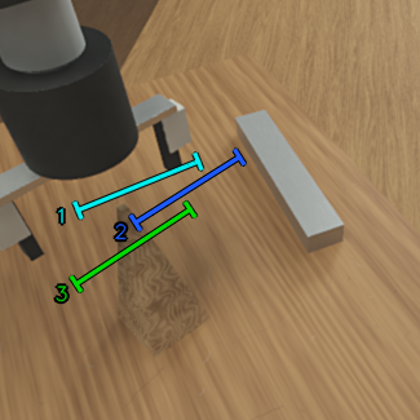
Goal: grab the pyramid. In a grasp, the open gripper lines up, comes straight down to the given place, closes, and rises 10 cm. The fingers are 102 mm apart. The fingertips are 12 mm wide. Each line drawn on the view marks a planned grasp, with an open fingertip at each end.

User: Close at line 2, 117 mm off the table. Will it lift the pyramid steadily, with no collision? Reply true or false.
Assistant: false
